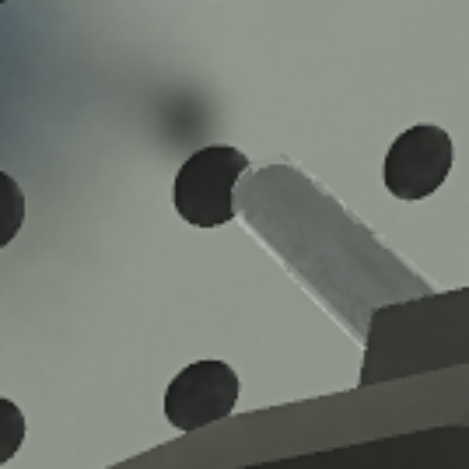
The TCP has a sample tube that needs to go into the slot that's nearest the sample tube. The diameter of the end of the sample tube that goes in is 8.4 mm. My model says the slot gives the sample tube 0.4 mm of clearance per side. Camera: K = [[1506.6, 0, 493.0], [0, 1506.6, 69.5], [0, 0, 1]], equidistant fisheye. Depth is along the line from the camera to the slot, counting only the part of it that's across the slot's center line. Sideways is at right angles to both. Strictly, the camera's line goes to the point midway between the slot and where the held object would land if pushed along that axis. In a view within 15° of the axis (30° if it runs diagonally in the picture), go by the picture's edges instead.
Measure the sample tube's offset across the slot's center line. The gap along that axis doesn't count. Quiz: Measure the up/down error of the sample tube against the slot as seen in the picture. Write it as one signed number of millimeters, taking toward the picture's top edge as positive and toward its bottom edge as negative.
+3.2 mm
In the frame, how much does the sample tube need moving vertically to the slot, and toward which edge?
3.2 mm, toward the bottom edge
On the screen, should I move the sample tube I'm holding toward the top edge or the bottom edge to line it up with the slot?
bottom
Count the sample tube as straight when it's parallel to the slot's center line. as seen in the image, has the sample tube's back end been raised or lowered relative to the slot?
it's been lowered.
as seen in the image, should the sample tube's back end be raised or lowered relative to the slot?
it should be raised.
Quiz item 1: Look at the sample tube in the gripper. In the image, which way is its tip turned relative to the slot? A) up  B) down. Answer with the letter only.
A
